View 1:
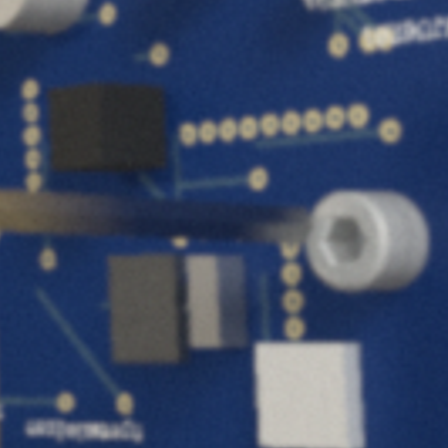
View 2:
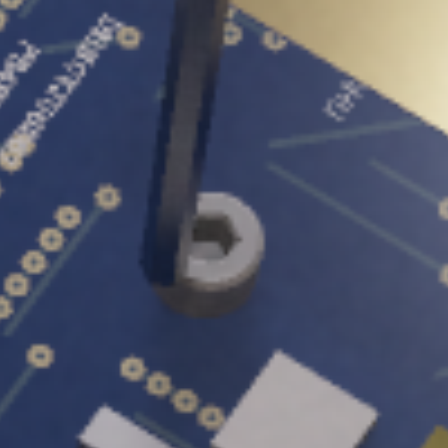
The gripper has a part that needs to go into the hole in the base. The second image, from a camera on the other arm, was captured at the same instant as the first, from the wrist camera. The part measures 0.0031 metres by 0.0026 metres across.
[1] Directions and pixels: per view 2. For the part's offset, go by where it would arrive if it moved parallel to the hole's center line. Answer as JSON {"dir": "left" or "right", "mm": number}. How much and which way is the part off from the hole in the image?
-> {"dir": "left", "mm": 2.5}
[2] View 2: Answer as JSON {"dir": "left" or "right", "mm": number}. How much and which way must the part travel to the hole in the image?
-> {"dir": "right", "mm": 2.5}
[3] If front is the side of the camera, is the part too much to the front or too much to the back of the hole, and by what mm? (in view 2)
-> Too much to the front, 2.9 mm.
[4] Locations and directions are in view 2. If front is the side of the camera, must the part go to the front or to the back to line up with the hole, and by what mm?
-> To the back, 2.9 mm.
